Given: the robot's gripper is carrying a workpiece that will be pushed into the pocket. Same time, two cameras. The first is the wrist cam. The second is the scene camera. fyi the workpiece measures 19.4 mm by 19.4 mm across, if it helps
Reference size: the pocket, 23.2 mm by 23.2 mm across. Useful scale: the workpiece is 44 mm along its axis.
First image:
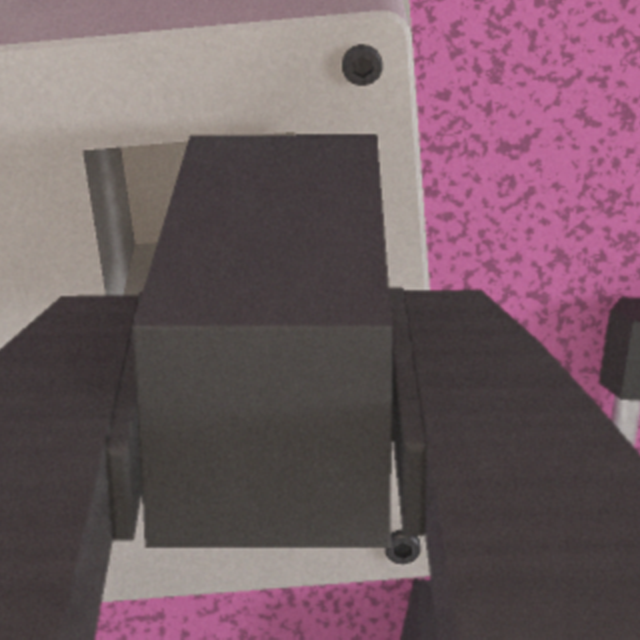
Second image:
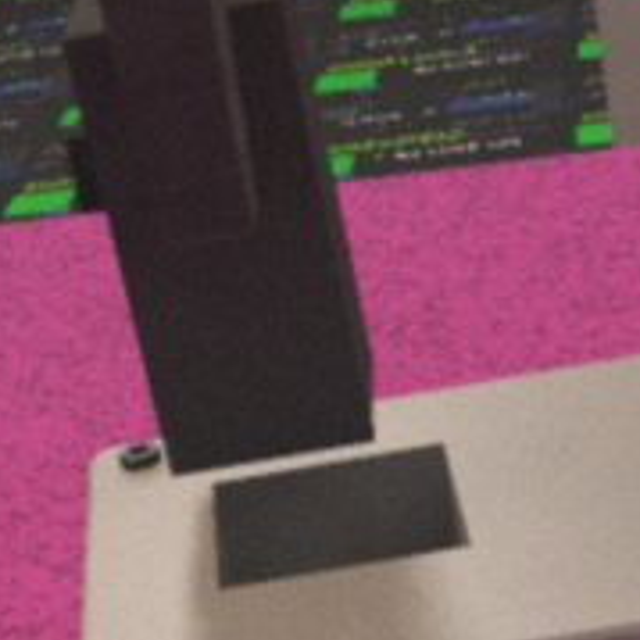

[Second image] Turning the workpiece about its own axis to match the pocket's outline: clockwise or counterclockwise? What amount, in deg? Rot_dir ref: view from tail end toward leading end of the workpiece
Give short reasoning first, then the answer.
Across its leading end, its midline runs from [177, 433] to [374, 398]
Matched to the pocket, that would run from [177, 436] to [373, 395]
So it's rolled about 4° clockwise
Answer: 4 degrees counterclockwise

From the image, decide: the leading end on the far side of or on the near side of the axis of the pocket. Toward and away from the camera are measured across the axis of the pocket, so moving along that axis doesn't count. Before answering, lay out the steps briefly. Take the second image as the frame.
The second image: leading end at [275, 416], pocket at [335, 513]
The first image: leading end at [285, 220], pocket at [200, 237]
Let g be the gap along the axis, d the offset away from the second image's camera, and s the offset to the right in the second image
s ≈ -4.0 mm
In the second image it looks 10.3 mm out along the axis: 0.9 g + 0.43 d = 10.3
In the first image it looks 8.6 mm across the axis (right is positive): 0.96 d + 0.26 s = 8.6
Solving: g = 6.6 mm, d = 10.0 mm
Answer: far side

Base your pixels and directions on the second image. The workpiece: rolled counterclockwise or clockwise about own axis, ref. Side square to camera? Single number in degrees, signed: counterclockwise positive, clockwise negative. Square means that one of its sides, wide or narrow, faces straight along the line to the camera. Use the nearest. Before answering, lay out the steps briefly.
Across its leading end, its midline runs from [177, 433] to [374, 398]
Square to the camera, that would run from [177, 438] to [373, 393]
So it's rolled about 7° clockwise
Answer: -7

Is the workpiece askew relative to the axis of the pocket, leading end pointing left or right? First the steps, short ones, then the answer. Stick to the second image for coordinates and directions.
Leading end at [275, 416]
10 mm back along its center line: [254, 323]
If it were straight, that would be at [257, 321]
The difference has a component of 4.1 px left
At about 10.47 px/mm, that's 4.1 / 10.47 = 0.4 mm
Its tail end leans asin(0.4 / 10) = 2° that way, so its leading end points right
Answer: right
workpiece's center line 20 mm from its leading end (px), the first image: [277, 304]
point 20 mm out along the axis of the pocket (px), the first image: [187, 325]
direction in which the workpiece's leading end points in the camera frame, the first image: [0.02, -0.31, 0.95]
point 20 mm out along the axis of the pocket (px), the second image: [300, 318]
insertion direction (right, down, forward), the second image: [0.17, 0.91, 0.37]
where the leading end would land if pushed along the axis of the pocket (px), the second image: [286, 476]
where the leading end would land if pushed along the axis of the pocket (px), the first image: [285, 195]
